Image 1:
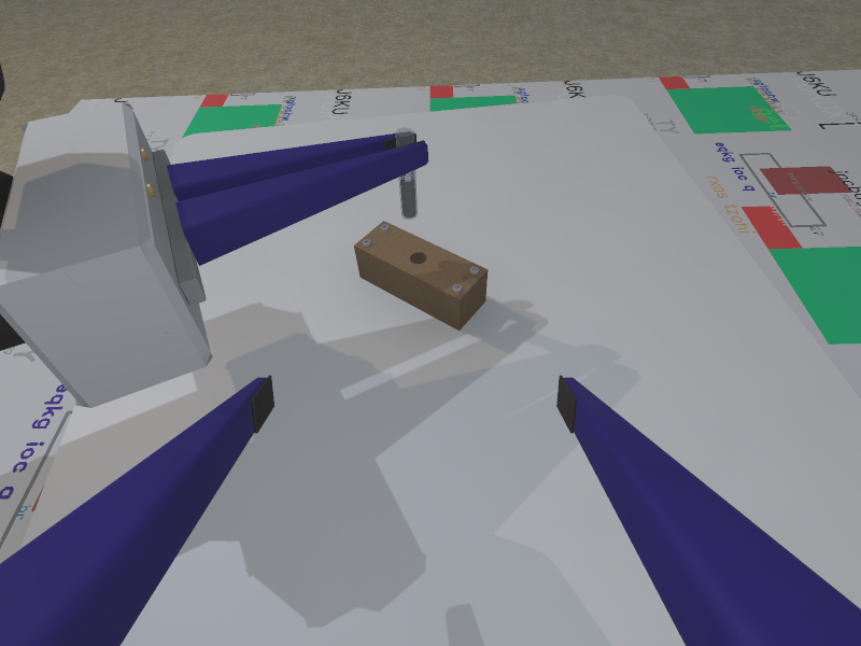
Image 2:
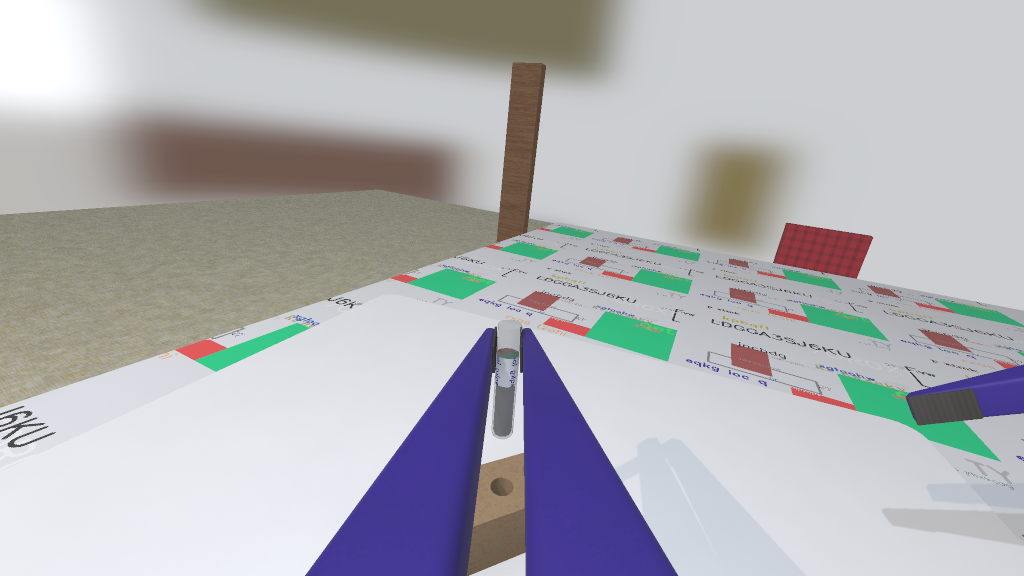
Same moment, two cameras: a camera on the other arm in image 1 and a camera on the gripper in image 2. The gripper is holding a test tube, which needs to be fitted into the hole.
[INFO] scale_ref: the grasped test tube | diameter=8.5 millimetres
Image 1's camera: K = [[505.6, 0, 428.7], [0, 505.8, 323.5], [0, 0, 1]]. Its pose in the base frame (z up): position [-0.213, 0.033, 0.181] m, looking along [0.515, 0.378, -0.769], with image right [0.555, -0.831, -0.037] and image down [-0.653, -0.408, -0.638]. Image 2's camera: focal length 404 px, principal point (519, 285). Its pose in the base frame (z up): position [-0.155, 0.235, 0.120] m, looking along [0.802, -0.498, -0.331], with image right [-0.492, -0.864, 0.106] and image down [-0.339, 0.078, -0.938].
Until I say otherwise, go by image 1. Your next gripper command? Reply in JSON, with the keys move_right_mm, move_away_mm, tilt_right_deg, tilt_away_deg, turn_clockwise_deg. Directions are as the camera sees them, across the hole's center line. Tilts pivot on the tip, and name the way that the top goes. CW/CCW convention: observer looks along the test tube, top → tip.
{"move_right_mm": 3.0, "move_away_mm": -1.5, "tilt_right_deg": -1, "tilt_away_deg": -2, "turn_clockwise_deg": 0}
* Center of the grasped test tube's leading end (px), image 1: (409, 215)
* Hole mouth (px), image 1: (418, 258)
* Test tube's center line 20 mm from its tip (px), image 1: (407, 182)
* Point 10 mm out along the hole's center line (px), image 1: (417, 244)
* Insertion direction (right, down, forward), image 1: [0.04, 0.64, 0.77]
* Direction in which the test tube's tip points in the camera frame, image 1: [0.02, 0.67, 0.74]
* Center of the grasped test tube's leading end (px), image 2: (502, 432)
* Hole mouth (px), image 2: (501, 486)
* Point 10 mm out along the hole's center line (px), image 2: (504, 468)
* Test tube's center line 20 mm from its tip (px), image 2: (505, 388)
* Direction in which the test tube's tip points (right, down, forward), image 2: [-0.07, 0.95, 0.30]
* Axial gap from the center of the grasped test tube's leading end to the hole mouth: 29.4 mm
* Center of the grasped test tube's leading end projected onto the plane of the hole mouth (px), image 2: (495, 490)
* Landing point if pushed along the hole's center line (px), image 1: (413, 256)
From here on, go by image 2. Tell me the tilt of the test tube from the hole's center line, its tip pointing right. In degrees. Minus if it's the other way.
2
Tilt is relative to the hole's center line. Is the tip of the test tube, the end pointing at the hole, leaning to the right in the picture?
Yes
